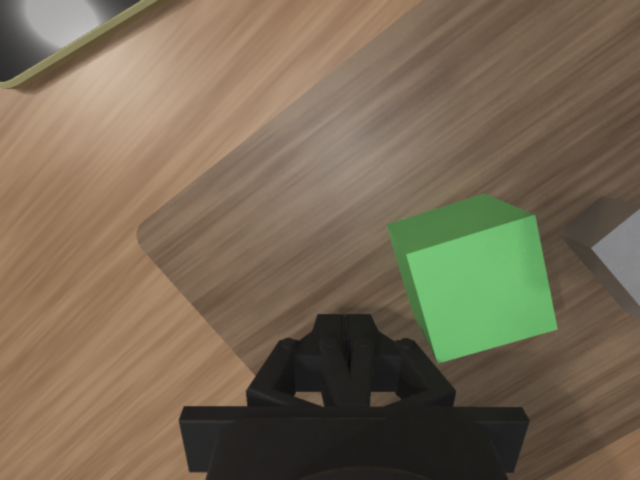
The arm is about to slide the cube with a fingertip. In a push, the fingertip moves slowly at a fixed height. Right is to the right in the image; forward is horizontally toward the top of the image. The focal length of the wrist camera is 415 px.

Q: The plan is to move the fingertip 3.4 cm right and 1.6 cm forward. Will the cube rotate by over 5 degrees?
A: Yes.

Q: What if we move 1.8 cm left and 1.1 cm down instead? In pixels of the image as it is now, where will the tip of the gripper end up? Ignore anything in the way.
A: [302, 318]

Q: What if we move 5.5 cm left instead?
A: [211, 331]
